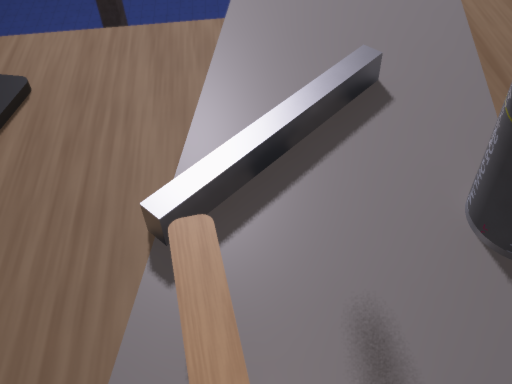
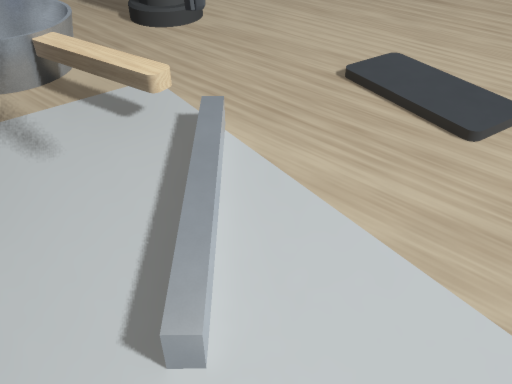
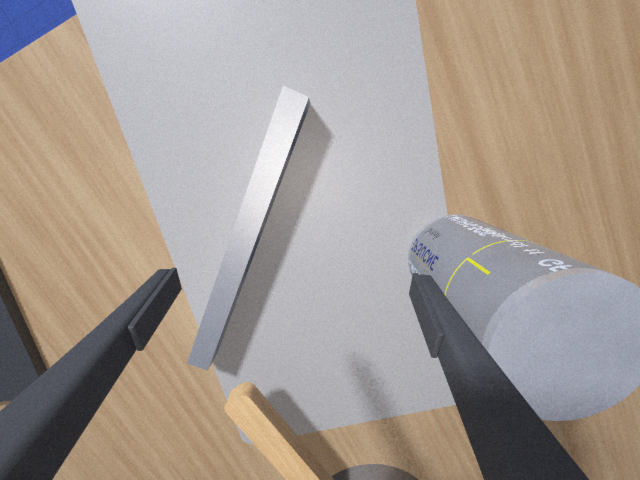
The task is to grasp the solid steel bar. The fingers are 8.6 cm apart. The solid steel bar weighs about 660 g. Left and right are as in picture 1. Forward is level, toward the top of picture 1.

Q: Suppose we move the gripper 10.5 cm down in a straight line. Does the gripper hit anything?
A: Yes
